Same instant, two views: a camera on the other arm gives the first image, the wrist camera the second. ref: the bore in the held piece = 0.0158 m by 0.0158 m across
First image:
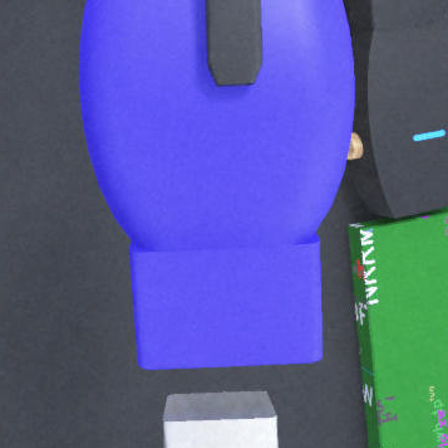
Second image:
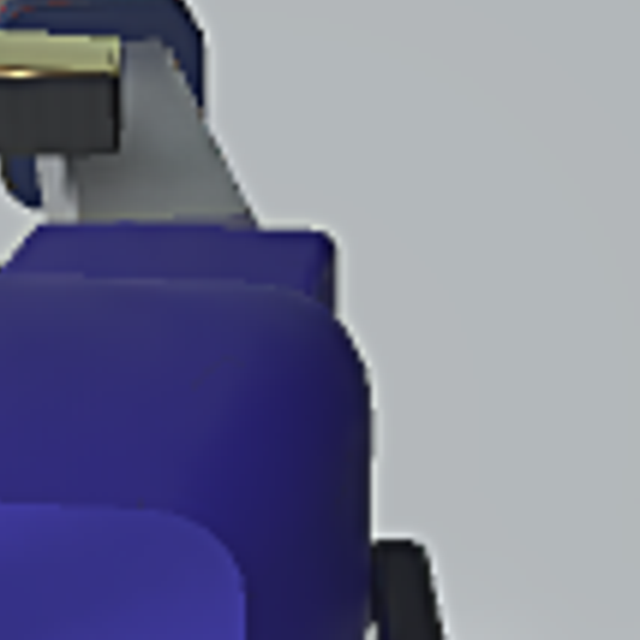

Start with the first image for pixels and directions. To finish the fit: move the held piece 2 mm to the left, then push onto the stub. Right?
No. Swing the held piece's tail end 15.6 degrees away from the viewer, pivoting on its leading end. Then make that move, and push it straight on.

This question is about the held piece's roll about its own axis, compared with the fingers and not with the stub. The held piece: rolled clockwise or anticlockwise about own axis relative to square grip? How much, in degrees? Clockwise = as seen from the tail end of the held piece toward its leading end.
0.0 degrees
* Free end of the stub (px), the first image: [218, 405]
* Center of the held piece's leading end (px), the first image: [226, 328]
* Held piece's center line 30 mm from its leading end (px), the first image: [215, 112]
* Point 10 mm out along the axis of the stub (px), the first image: [214, 331]
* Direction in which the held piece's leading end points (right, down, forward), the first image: [0.06, 0.98, 0.18]
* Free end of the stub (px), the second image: [168, 306]
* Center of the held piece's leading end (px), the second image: [184, 370]
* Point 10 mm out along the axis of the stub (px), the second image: [182, 348]
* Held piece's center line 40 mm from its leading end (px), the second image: [74, 599]
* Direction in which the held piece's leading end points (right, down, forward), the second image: [0.13, -0.35, 0.93]
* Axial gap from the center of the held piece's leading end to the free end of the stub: 10 mm
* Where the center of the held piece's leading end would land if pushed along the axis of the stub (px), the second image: [169, 326]
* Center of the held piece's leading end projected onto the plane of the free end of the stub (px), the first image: [230, 404]

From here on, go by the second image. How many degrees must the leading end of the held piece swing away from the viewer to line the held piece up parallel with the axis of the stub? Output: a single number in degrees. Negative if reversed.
-4.8

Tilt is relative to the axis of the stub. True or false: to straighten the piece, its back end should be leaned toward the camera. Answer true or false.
false
